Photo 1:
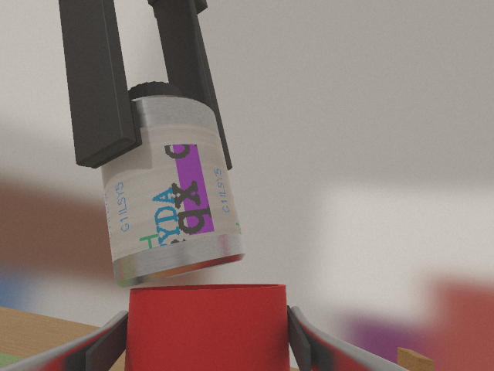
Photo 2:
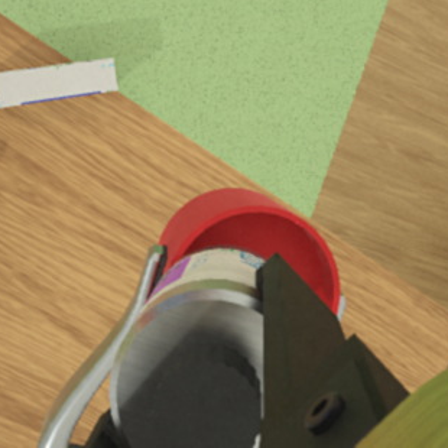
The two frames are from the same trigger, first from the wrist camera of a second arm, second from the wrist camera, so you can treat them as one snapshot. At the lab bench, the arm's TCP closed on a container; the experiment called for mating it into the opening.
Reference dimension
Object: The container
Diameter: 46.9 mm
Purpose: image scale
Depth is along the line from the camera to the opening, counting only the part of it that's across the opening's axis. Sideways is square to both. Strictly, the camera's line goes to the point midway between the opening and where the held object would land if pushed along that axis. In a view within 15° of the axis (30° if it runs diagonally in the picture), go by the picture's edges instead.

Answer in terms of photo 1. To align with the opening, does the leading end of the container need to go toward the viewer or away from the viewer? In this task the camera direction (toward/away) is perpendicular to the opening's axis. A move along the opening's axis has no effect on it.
Away
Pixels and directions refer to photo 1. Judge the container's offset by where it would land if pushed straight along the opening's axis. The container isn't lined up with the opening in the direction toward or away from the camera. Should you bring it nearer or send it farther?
Farther
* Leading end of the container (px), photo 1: (184, 273)
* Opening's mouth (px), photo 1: (209, 286)
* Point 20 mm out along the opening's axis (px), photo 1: (210, 234)
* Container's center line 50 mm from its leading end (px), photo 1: (162, 147)
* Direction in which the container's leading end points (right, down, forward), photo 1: [0.22, 0.95, -0.23]
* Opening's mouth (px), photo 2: (253, 295)
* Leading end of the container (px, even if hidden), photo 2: (224, 319)
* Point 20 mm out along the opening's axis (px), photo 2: (267, 314)
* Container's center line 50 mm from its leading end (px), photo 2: (213, 377)
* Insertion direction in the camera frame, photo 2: [-0.20, 0.00, 0.98]
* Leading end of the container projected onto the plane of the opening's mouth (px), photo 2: (222, 314)
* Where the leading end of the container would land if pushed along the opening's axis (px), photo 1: (184, 287)
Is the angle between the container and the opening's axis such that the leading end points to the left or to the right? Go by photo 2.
Right
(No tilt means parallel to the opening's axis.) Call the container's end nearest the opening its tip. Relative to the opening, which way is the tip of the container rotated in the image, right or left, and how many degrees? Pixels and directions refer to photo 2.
Right, 9.3 degrees
